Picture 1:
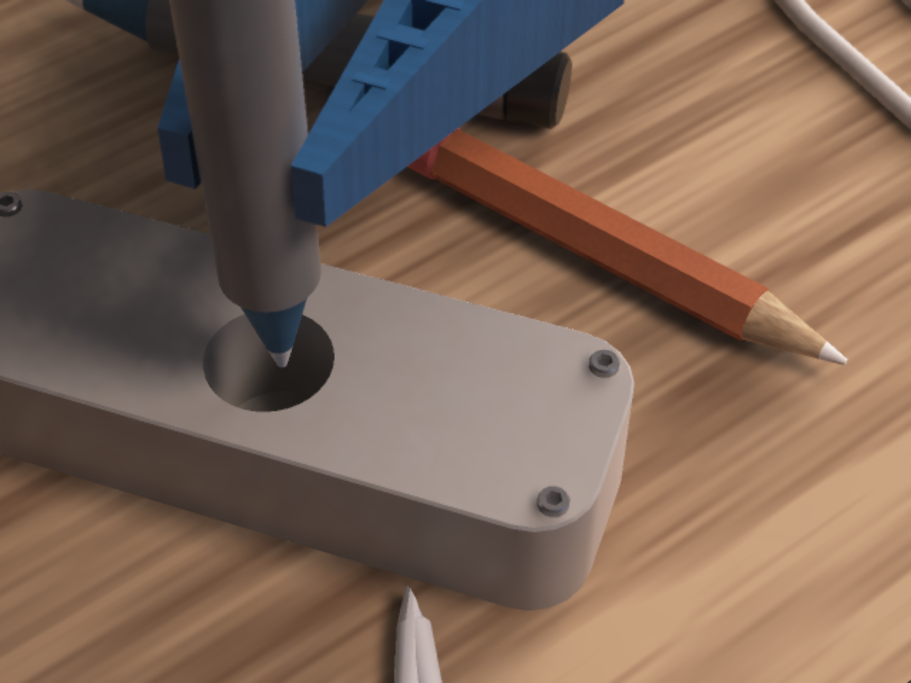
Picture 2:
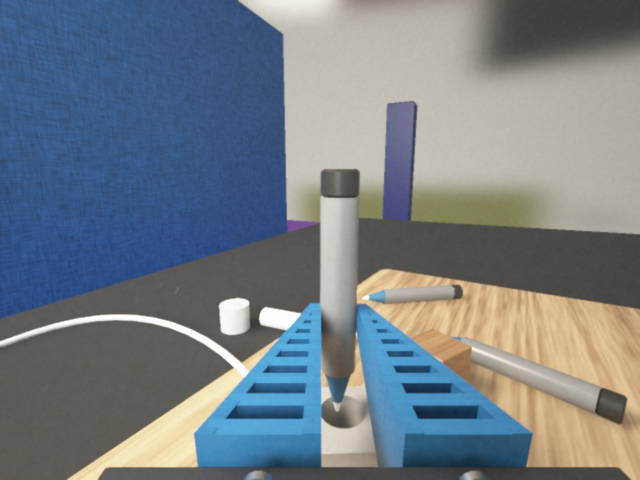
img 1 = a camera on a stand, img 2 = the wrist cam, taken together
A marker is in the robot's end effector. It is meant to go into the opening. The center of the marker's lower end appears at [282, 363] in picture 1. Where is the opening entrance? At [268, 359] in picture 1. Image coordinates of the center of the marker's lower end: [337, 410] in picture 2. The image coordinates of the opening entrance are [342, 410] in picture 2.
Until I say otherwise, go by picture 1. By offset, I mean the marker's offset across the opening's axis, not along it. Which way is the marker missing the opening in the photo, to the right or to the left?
It's missing it to the right.

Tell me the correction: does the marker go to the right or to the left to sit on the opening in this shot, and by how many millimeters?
To the left, 2 millimeters

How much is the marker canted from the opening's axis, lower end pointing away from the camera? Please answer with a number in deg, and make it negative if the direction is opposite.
0

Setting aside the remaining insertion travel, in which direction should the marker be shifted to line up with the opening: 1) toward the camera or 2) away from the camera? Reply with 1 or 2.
2

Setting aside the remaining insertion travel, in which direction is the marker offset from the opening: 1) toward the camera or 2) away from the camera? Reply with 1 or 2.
1
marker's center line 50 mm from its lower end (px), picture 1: [248, 114]
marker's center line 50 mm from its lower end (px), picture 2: [338, 299]
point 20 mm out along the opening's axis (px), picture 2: [343, 368]
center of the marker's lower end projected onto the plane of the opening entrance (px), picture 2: [337, 410]
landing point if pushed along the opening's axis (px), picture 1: [282, 364]

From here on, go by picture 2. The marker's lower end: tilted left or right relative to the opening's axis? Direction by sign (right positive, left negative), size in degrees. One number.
0

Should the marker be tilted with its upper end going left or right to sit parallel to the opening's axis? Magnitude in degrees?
0°
